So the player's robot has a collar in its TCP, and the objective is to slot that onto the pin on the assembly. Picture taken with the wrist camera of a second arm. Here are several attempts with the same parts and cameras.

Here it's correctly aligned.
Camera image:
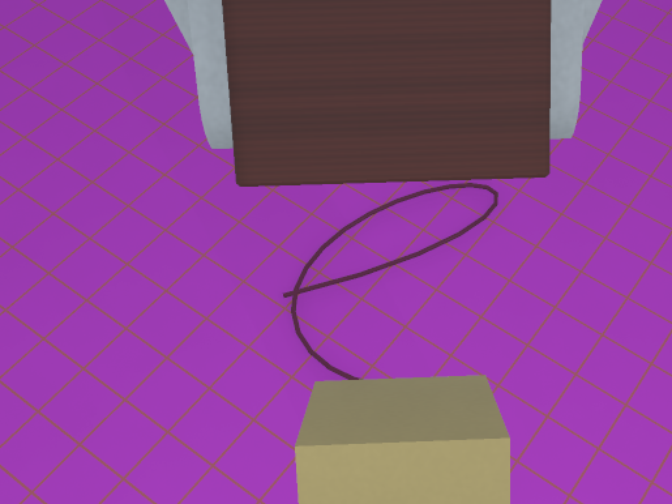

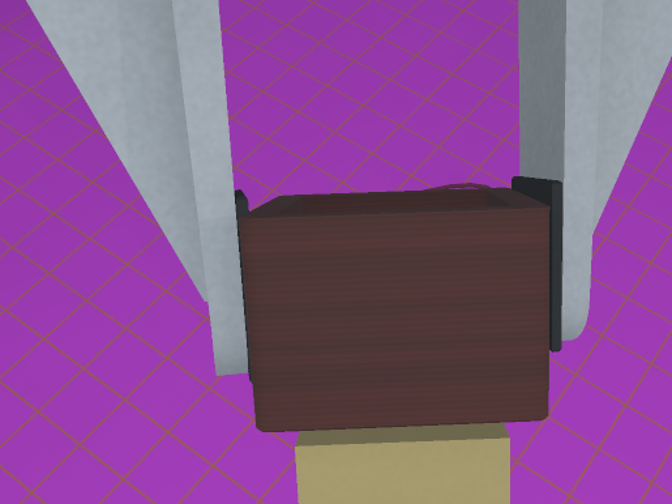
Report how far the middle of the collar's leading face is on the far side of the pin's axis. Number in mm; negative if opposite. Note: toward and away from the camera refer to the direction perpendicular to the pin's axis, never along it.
0

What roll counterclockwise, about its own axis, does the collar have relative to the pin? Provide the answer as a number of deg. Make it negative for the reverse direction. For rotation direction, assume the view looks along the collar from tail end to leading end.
0

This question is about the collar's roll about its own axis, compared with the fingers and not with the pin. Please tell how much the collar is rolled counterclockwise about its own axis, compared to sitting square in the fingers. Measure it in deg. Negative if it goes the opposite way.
-13
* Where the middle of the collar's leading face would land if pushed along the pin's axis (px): (402, 406)

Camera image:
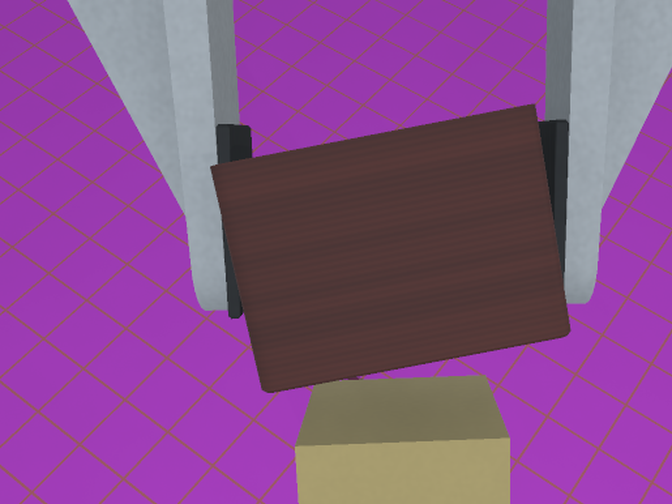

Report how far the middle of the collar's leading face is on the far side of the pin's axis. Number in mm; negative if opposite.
-4

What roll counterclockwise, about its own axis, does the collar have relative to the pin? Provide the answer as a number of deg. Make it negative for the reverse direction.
0

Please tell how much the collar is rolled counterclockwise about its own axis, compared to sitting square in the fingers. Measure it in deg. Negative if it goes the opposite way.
0
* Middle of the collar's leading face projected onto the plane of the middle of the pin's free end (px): (416, 417)

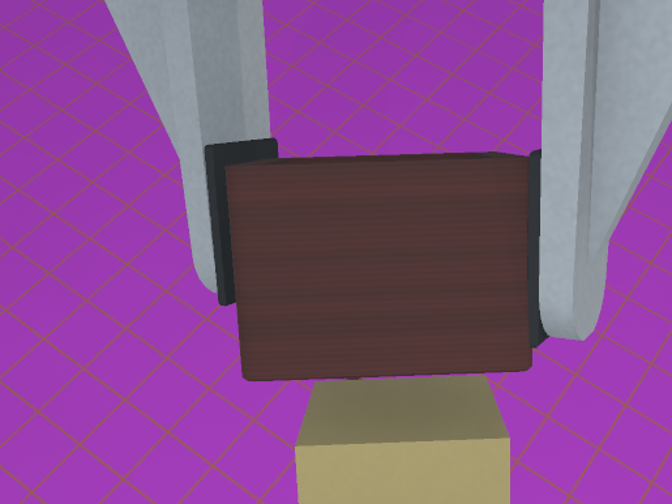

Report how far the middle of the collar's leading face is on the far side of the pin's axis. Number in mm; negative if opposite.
+2

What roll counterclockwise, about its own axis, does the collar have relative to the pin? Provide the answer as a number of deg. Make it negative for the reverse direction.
0

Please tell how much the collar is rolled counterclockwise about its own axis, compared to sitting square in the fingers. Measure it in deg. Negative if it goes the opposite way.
+29
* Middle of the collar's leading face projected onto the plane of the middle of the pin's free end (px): (390, 401)

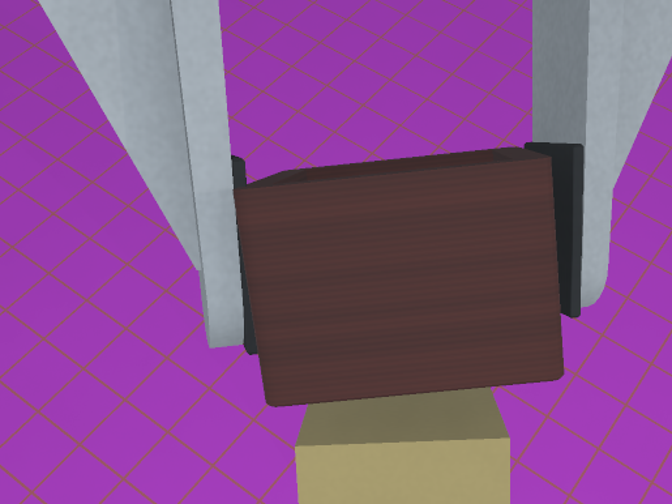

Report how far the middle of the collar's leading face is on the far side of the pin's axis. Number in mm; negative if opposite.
-1

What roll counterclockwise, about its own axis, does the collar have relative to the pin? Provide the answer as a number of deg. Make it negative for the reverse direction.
-2

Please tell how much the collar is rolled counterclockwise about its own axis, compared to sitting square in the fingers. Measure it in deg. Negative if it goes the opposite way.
-19
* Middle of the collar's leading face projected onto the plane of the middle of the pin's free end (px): (417, 408)

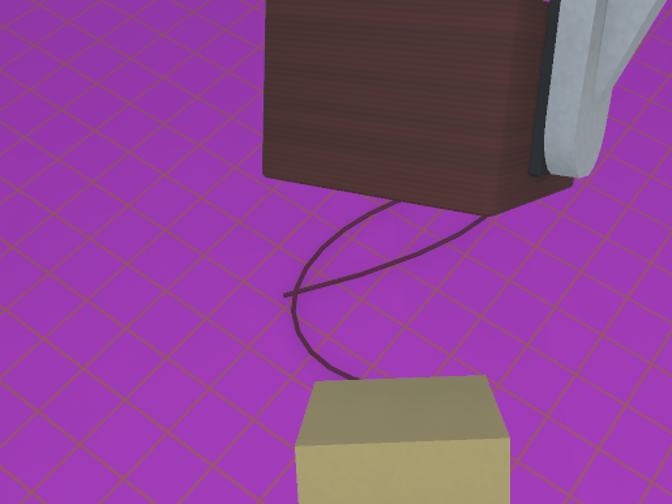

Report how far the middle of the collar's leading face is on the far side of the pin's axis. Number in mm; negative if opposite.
+11

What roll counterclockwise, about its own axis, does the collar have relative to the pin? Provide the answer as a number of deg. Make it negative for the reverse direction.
-29

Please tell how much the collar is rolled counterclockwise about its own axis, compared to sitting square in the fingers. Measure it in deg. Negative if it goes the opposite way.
0
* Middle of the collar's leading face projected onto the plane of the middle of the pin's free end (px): (431, 377)
